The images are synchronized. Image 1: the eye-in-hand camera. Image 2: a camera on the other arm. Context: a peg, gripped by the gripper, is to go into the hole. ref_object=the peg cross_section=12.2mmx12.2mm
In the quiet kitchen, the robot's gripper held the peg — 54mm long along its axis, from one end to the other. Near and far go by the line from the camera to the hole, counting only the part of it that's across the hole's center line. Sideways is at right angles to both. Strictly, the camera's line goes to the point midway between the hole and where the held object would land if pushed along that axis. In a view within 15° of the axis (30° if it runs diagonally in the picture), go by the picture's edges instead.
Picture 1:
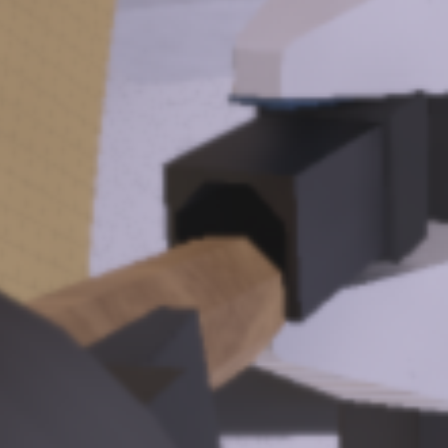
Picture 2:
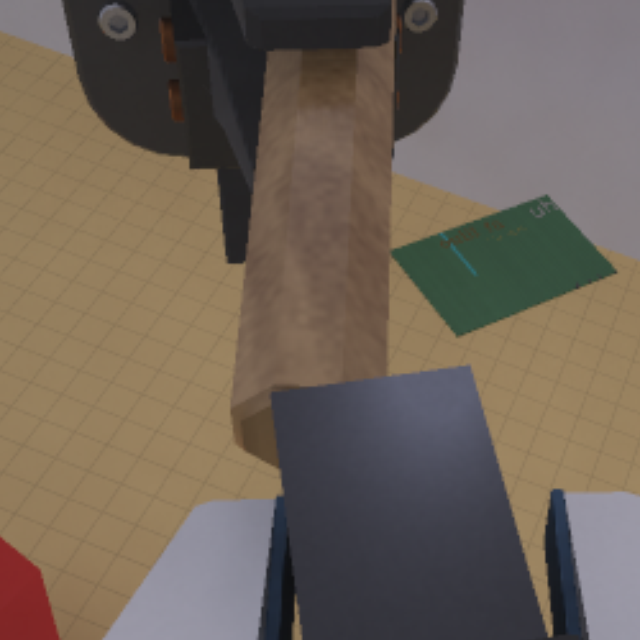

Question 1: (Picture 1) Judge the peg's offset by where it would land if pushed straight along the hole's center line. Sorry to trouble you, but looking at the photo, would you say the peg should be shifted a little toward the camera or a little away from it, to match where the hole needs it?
toward
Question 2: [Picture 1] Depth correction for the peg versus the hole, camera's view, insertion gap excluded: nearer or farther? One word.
nearer
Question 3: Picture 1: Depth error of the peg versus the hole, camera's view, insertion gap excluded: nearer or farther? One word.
farther
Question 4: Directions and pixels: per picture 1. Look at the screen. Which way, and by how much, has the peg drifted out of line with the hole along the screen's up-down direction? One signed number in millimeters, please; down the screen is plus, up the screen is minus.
+4.3 mm
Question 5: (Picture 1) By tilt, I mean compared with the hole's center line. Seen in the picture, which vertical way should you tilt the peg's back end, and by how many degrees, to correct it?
Down, 4.0°
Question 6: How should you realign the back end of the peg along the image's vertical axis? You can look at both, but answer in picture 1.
Tilt it down
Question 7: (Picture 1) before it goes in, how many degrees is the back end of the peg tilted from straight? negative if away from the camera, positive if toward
+12.3°
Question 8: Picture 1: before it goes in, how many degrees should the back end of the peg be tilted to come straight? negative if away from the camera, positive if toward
-12.3°
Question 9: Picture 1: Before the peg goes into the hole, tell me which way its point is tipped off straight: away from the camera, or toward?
Away
